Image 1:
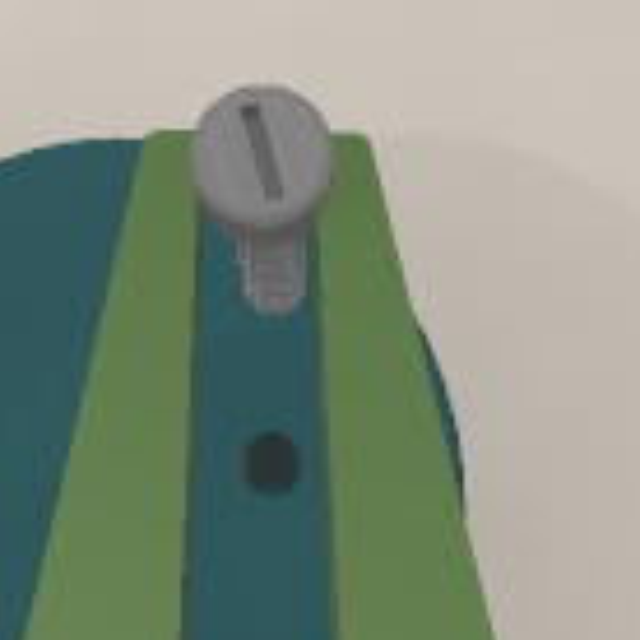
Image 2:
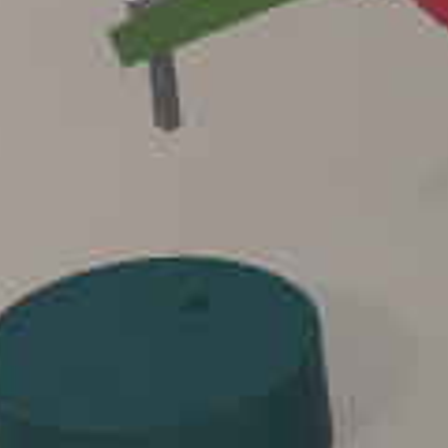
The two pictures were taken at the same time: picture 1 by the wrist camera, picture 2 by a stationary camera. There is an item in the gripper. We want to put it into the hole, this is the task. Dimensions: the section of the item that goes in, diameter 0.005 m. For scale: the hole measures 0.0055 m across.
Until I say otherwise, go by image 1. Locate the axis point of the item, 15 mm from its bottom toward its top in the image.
(268, 215)
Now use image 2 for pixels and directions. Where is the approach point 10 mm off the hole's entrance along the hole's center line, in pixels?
(194, 256)
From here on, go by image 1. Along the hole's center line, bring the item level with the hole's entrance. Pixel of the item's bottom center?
(278, 431)
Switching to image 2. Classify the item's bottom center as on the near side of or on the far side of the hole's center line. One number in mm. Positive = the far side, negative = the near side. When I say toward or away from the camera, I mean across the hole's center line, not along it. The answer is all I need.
3
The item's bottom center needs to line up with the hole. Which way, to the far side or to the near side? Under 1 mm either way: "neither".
Near side
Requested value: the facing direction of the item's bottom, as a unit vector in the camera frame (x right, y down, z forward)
[0.04, 0.77, 0.64]
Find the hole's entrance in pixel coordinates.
(201, 303)
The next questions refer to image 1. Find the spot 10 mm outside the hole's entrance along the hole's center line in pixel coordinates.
(270, 428)
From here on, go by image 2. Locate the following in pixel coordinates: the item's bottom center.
(168, 125)
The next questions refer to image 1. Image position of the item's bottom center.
(274, 282)
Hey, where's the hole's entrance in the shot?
(271, 464)
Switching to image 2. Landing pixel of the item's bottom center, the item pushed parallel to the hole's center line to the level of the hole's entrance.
(193, 298)
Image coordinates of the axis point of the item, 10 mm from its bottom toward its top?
(162, 76)
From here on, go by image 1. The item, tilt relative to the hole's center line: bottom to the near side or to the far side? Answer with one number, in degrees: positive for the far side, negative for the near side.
4
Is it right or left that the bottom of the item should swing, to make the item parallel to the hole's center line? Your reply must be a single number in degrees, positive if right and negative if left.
-1
